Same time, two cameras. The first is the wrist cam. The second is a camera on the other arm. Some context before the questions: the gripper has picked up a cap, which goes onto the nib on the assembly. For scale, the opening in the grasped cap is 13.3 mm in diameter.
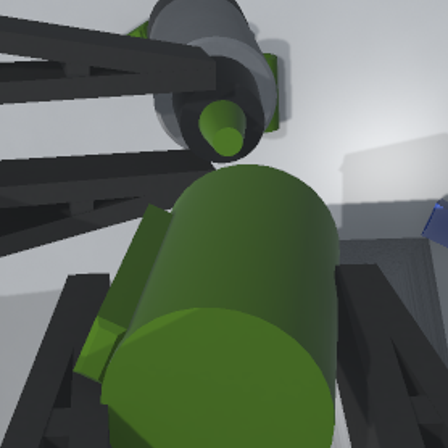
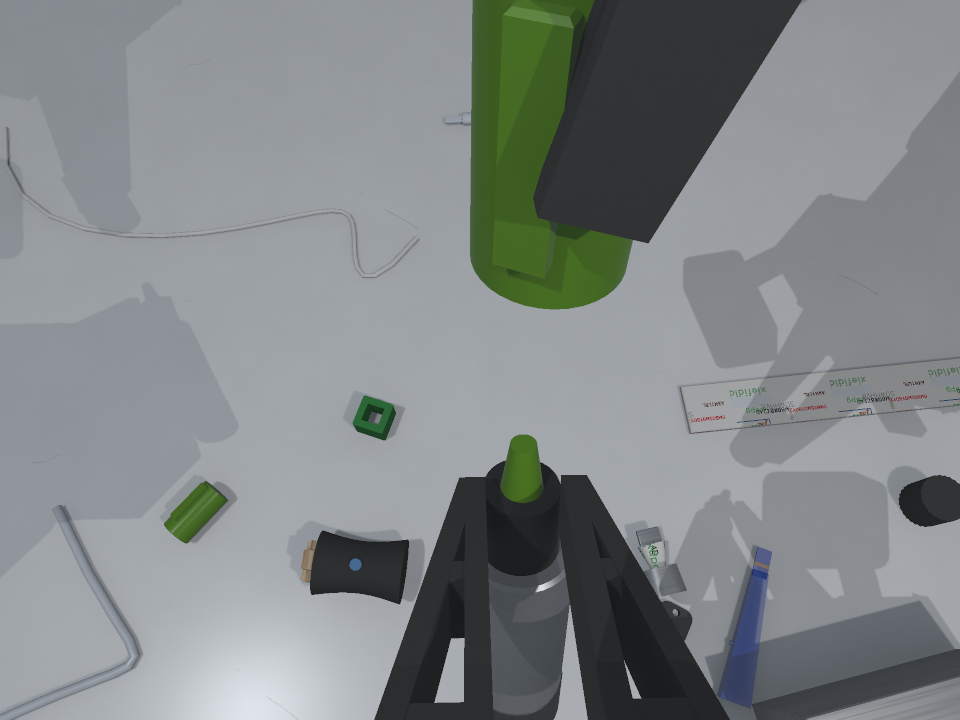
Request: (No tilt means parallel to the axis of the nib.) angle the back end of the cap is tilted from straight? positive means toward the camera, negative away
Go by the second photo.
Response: +10°

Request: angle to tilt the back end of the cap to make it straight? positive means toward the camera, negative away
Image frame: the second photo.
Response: -10°

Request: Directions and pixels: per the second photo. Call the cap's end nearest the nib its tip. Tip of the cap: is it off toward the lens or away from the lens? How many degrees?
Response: Away from the lens, 10°

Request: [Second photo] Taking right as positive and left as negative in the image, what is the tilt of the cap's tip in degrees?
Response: -3°

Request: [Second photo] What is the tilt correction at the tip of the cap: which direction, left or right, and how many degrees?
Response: Right, 3°

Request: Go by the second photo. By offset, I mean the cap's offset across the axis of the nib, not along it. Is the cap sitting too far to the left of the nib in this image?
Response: No
